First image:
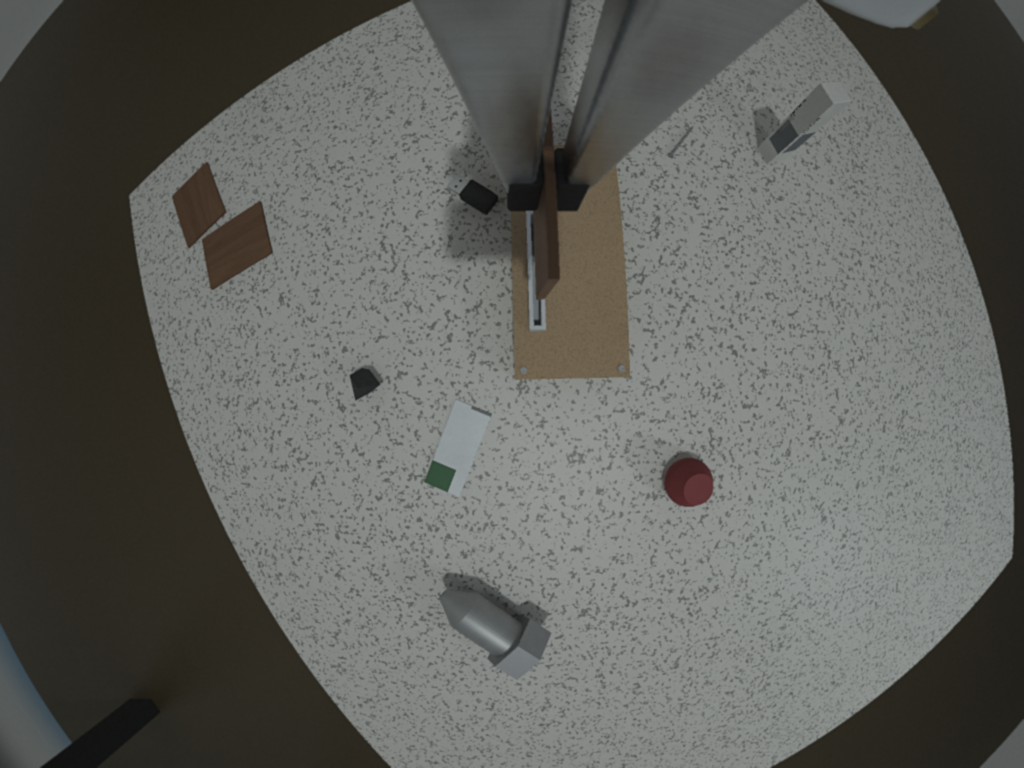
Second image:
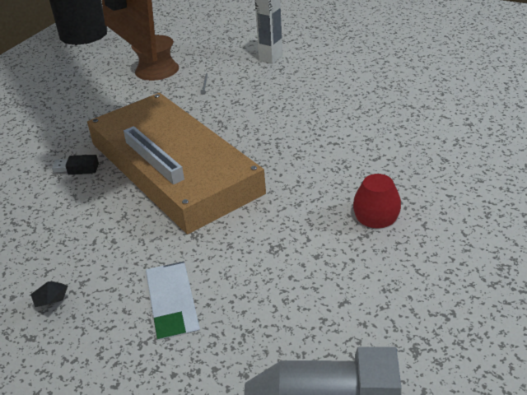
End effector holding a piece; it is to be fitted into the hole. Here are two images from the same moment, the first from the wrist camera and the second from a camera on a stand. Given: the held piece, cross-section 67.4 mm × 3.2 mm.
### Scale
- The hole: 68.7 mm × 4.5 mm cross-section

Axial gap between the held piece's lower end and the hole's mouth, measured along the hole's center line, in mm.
86 mm
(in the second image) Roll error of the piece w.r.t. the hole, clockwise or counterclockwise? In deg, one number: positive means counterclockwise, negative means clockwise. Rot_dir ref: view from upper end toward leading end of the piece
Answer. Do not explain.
0
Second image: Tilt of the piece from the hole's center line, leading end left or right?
left
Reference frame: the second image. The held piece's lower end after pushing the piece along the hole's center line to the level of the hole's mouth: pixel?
(151, 147)
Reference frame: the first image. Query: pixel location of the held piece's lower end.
(537, 216)
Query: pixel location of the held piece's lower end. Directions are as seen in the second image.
(130, 42)
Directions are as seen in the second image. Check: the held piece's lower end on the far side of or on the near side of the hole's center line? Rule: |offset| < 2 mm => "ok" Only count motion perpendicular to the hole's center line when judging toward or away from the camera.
ok
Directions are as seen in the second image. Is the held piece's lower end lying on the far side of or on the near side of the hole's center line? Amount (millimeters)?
0 mm
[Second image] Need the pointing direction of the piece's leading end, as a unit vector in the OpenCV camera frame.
[-0.02, 0.78, 0.63]
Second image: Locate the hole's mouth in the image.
(151, 147)
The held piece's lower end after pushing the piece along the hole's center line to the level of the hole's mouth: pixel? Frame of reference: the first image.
(536, 267)
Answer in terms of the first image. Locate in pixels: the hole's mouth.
(535, 267)
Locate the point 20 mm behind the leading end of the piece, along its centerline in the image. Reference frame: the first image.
(541, 199)
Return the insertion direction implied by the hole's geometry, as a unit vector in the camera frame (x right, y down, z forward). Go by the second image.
[0.06, 0.78, 0.62]
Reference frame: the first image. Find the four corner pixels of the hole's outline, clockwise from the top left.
(530, 213), (537, 213), (541, 325), (533, 325)
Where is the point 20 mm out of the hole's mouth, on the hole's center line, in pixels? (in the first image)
(536, 258)
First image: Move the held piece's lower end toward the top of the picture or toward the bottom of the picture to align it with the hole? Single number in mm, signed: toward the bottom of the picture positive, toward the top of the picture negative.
0
